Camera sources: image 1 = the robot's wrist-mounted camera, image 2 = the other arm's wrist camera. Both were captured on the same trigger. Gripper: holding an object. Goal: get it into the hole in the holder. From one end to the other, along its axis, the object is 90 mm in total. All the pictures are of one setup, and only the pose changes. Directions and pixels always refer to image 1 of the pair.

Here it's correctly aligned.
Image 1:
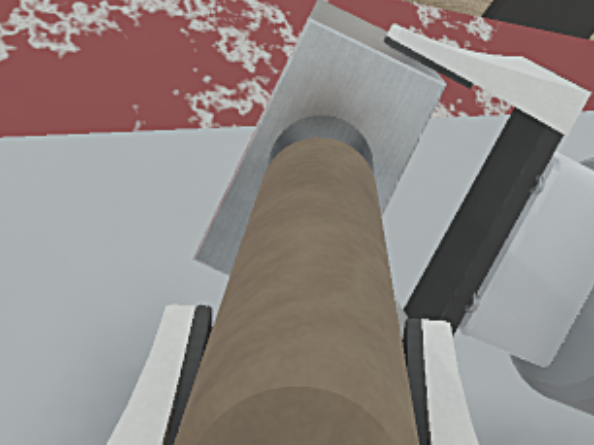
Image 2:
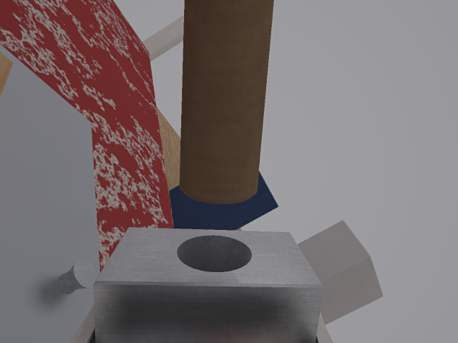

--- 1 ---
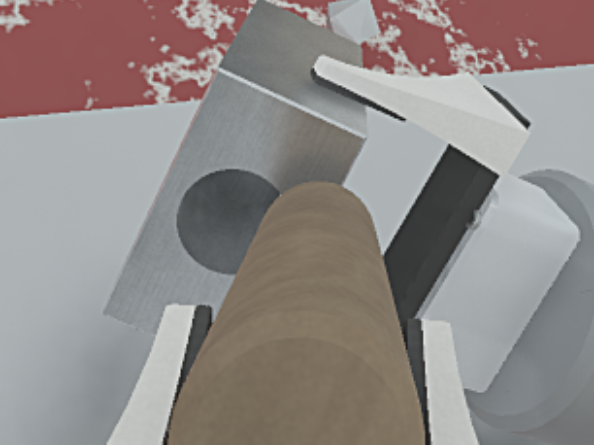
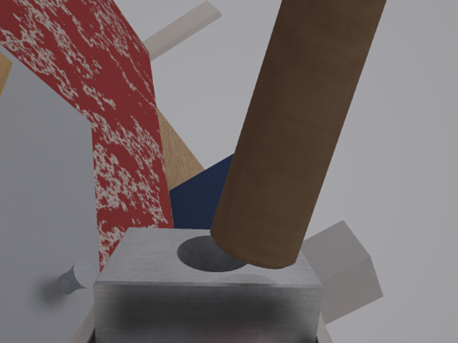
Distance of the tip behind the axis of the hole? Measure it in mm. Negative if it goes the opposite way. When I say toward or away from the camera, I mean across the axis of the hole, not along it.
-4.0
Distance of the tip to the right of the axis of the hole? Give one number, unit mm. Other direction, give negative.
17.4
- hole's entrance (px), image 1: (233, 222)

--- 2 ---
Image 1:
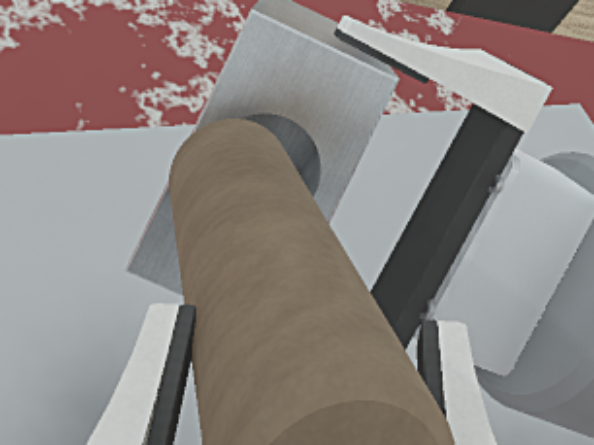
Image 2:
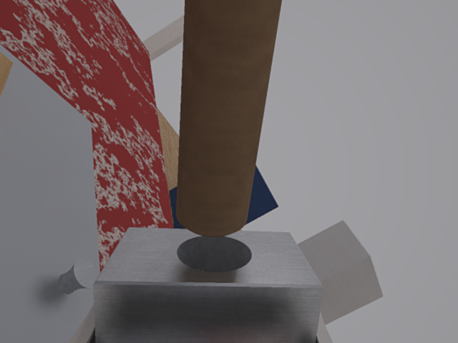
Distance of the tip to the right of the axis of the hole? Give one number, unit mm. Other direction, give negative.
-6.6
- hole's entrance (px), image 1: (264, 170)

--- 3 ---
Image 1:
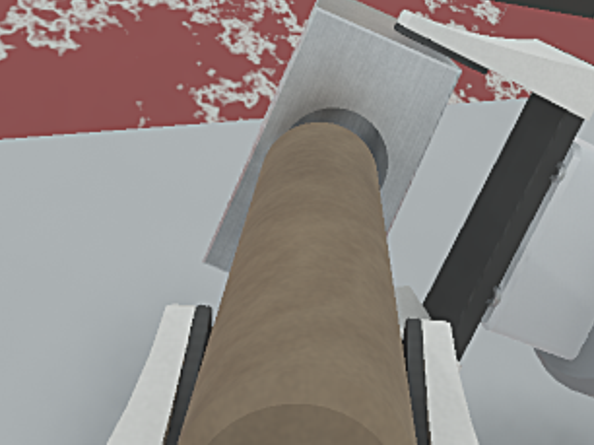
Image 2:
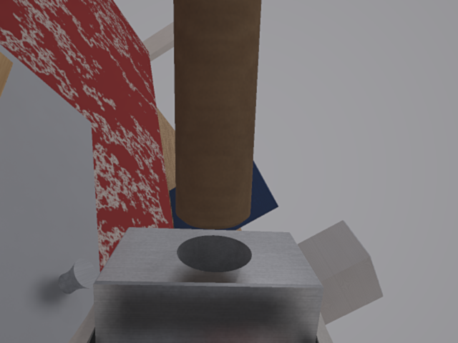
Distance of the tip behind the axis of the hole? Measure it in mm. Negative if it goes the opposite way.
0.0
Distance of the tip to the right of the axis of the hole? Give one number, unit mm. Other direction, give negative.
-2.7
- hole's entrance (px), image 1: (333, 162)
